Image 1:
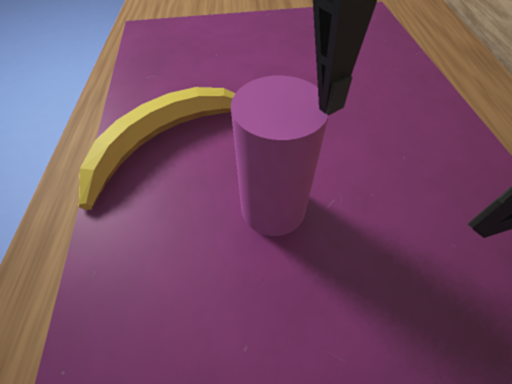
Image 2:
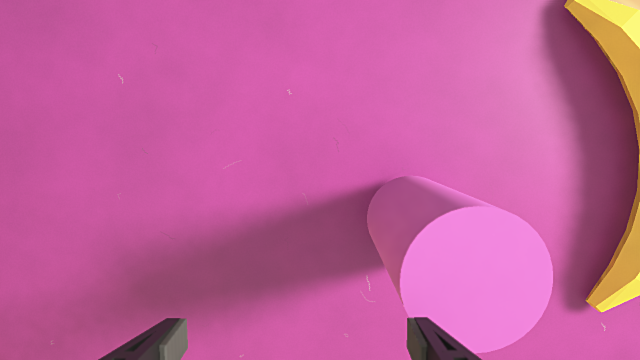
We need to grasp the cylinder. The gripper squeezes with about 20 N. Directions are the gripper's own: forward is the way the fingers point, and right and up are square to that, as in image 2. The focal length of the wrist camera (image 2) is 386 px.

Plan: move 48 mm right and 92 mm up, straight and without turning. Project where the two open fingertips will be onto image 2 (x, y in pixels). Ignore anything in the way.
[321, 62] and [560, 60]

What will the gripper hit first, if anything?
Nothing
